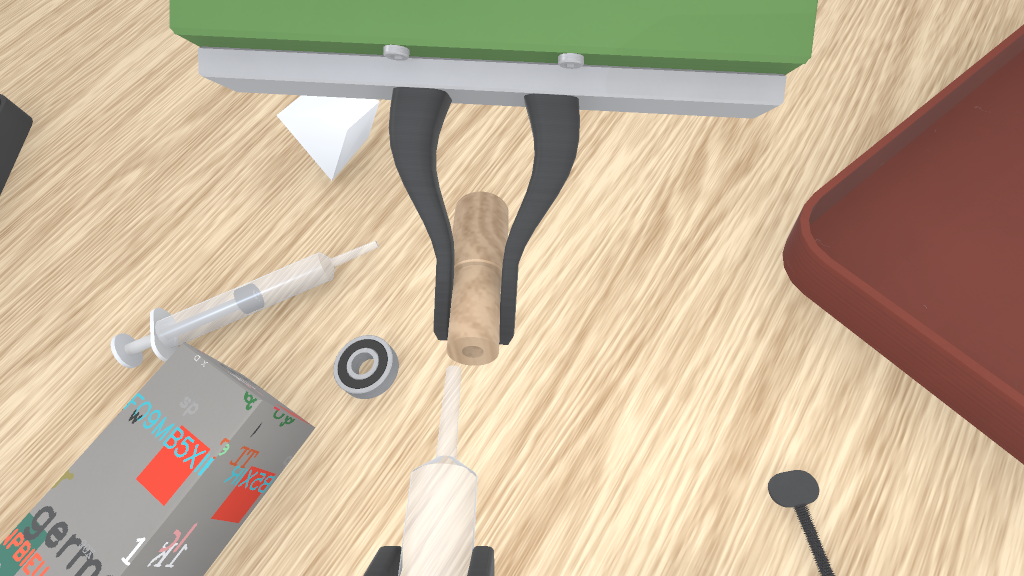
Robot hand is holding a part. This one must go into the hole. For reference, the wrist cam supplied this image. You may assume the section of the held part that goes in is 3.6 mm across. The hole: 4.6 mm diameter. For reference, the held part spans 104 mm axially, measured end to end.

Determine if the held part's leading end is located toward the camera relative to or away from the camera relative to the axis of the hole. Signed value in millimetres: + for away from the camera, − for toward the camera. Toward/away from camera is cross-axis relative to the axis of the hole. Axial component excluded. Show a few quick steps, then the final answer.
Tip at [453, 369], hole at [472, 351]
Gap along the axis ≈ 5.2 mm
Pushed straight in, it lands at [455, 347]
Its miss has a component of 3.3 px toward the camera
Scale that way ≈ 2.64 px/mm
Offset = 3.3 / 2.64 = 1.2 mm
Final answer: -1.2
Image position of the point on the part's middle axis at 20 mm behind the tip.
[445, 467]
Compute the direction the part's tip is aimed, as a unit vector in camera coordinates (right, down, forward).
[0.01, -0.77, 0.64]
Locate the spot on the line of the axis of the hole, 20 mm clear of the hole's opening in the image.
[466, 443]
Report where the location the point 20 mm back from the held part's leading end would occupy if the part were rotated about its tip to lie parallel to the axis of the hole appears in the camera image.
[445, 467]
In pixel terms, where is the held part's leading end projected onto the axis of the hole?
[471, 373]
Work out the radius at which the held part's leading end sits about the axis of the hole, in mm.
3.8
